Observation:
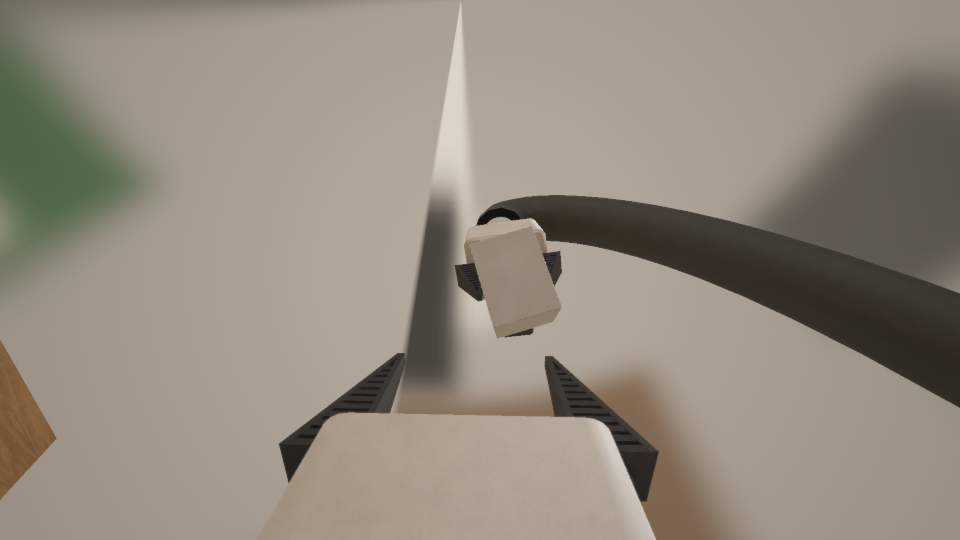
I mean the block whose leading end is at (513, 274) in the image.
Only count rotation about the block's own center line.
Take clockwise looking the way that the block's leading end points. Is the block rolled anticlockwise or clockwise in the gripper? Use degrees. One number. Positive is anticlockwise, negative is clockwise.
-9.3
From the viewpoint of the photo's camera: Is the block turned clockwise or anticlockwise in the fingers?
Anticlockwise
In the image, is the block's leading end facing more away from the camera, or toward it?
Toward
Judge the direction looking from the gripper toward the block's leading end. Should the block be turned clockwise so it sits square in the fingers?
No
